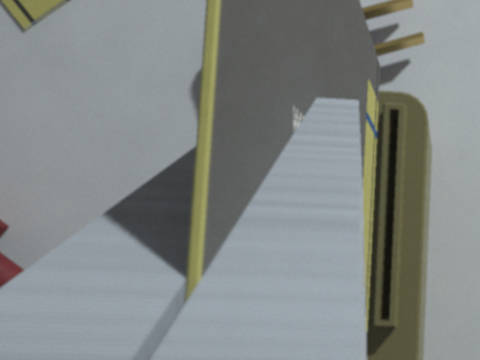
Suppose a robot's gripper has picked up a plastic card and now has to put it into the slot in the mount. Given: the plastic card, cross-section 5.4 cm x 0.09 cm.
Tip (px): (371,196)
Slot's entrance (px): (389,213)
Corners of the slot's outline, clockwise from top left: (389,108), (399,109), (389,320), (379,320)
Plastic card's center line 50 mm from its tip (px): (321,139)
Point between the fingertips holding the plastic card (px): (318,140)

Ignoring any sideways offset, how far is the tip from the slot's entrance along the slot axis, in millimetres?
Can't tell exactly when looking along the axis: about 30 to 47 mm. A look from the side would settle it.
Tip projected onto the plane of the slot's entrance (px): (389,215)

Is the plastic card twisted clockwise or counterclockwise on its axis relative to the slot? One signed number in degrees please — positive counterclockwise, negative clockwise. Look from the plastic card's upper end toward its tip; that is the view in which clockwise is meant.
0

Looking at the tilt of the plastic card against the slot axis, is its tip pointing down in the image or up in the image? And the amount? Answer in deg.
0°

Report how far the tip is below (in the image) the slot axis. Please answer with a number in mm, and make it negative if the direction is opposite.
1
